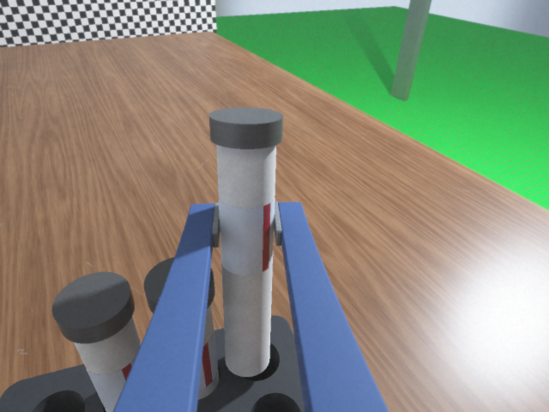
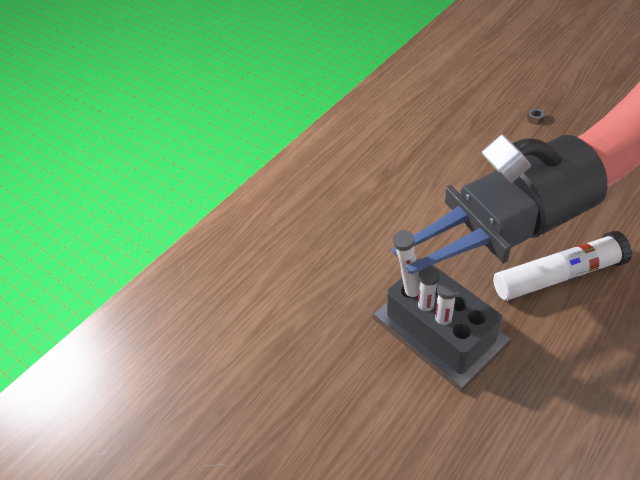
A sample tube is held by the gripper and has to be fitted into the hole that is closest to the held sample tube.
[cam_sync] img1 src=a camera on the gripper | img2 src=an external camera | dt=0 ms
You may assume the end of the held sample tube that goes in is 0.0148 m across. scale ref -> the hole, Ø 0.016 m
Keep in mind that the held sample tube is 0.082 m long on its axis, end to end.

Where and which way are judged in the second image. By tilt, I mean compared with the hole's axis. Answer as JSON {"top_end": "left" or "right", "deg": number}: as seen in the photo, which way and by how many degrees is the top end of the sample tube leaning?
{"top_end": "left", "deg": 8}

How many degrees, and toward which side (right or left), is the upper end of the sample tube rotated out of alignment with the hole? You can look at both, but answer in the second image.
8° to the left

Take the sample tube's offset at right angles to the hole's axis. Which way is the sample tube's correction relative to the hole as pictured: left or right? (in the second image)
Left

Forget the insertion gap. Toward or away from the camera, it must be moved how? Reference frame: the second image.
Away from the camera

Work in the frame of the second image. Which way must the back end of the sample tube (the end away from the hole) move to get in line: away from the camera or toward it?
Away from the camera

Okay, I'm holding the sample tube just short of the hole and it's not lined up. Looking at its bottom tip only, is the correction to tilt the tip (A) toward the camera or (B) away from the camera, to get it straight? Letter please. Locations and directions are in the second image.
A
